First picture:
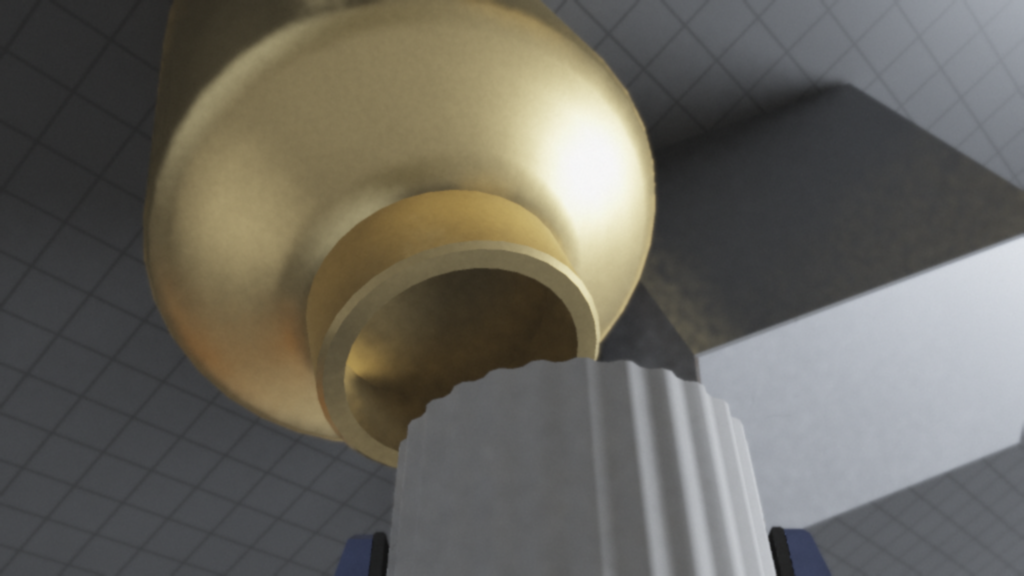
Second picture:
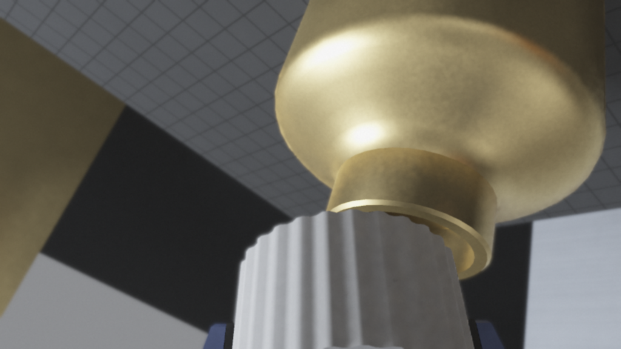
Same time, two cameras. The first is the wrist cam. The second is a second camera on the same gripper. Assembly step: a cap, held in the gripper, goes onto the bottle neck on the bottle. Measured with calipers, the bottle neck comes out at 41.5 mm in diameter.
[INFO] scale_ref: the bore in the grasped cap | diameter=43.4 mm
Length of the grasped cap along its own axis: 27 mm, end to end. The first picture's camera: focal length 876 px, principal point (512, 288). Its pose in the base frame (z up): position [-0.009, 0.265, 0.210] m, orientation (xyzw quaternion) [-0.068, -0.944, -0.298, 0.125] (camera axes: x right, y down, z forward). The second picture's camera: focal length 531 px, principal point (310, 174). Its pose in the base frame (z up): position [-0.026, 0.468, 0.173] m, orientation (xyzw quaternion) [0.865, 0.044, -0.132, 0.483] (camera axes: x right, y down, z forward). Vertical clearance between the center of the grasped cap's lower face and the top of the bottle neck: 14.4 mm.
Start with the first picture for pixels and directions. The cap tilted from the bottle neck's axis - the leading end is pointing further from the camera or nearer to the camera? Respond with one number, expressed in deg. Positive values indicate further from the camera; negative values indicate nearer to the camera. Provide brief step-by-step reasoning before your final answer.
If it were straight, the cap would be seen about 50° from end-on
It's seen about 58° from end-on
Its rear end leans 58 - 50 = 8° further from the camera, so its leading end points nearer to the camera
Answer: -8
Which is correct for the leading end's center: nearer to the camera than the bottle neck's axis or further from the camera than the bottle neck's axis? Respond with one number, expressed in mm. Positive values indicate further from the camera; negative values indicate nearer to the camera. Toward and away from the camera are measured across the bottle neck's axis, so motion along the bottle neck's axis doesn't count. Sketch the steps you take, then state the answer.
The first picture: leading end at (571, 465), bottle neck at (465, 369)
The second picture: leading end at (346, 276), bottle neck at (403, 247)
Let g be the gap along the axis, d the offset away from the first picture's camera, and s the offset to the right in the first picture
s ≈ 8.4 mm
In the first picture it looks 17.6 mm out along the axis: 0.66 g + 0.75 d - 0.04 s = 17.6
In the second picture it looks 9.2 mm out along the axis: 0.91 g - 0.41 d + 0.1 s = 9.2
Solving: g = 14.3 mm, d = 11.3 mm
Answer: 11.3
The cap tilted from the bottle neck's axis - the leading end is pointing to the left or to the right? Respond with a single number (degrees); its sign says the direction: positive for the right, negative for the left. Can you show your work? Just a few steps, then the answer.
Leading end at (571, 465)
10 mm back along its center line: (575, 532)
If it were straight, that would be at (597, 520)
The difference has a component of 24.6 px to the left
At about 7.76 px/mm, that's 24.6 / 7.76 = 3.2 mm
Its rear end leans asin(3.2 / 10) = 19° that way, so its leading end points to the right
Answer: 19
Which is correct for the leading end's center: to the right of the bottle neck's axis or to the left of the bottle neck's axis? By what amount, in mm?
8.4 mm right
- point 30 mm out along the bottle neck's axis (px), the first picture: (526, 530)
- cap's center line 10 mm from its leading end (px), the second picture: (349, 317)
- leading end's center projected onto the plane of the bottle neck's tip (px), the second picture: (361, 221)
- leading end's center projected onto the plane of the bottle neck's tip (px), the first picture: (539, 398)
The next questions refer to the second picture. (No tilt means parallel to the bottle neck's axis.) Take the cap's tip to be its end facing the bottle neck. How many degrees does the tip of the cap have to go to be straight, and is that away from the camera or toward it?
12°, toward the camera
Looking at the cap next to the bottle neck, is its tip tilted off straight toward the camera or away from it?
Its tip is tilted off away from the camera.
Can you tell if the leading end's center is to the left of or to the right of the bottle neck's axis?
left
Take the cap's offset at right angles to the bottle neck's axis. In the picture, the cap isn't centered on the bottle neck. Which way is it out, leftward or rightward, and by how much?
Leftward, 11.2 mm
